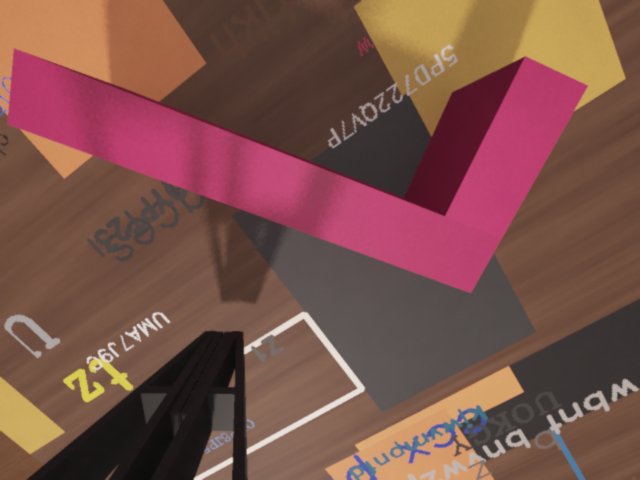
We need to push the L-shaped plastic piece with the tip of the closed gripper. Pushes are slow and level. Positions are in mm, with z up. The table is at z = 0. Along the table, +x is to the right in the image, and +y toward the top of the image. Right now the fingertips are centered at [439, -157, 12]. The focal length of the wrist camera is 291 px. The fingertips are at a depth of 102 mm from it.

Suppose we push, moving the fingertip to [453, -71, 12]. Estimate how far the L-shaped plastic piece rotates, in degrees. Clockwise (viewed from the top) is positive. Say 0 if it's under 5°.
37
